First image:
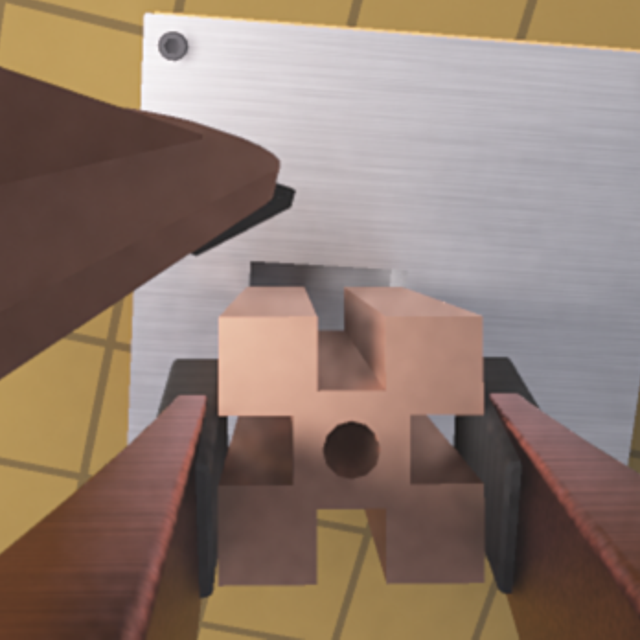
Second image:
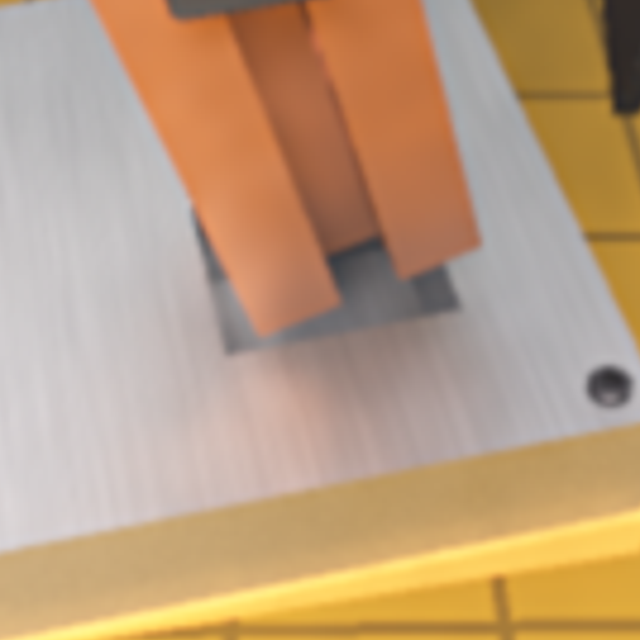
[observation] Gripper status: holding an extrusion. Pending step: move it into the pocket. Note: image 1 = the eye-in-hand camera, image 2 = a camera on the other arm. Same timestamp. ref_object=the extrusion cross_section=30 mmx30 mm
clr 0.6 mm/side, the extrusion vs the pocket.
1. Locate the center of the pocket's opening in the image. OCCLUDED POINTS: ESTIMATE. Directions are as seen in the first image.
(323, 340)

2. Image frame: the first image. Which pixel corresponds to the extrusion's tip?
(323, 364)

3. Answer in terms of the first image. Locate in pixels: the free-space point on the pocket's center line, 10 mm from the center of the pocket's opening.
(326, 358)

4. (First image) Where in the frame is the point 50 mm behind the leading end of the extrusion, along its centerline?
(339, 413)

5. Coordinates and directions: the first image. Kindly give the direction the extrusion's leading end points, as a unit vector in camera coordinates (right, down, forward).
[-0.03, 0.04, 1.00]

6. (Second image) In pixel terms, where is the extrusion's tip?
(335, 210)

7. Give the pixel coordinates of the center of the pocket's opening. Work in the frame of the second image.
(318, 247)

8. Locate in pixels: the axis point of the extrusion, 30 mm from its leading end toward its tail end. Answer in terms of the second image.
(273, 46)

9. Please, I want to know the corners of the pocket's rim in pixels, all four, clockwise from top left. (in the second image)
(186, 190), (400, 150), (462, 309), (225, 356)

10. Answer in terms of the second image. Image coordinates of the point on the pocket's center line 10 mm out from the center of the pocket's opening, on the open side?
(315, 194)

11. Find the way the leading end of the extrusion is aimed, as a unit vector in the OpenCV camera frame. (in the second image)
[0.29, 0.53, 0.80]

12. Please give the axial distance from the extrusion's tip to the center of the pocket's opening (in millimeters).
6.5 mm

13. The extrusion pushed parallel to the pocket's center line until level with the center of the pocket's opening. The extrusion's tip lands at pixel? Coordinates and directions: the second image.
(336, 244)

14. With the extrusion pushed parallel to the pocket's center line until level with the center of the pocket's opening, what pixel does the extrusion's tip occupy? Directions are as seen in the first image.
(322, 352)

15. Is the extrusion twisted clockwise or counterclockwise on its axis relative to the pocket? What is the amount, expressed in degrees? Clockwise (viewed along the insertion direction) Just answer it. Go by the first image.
Counterclockwise, 3.9°

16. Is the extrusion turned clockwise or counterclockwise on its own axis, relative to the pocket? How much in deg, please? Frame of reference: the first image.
Counterclockwise, 3.9°

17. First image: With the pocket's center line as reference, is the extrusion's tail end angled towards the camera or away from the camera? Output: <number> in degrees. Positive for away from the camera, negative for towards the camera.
-13.0

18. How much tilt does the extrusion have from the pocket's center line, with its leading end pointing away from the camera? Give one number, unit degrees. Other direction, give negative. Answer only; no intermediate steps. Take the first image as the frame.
13.0

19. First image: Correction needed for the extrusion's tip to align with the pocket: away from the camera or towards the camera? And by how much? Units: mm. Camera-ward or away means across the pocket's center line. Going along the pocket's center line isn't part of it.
Towards, 2.4 mm

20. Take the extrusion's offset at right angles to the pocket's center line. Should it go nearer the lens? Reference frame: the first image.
Yes
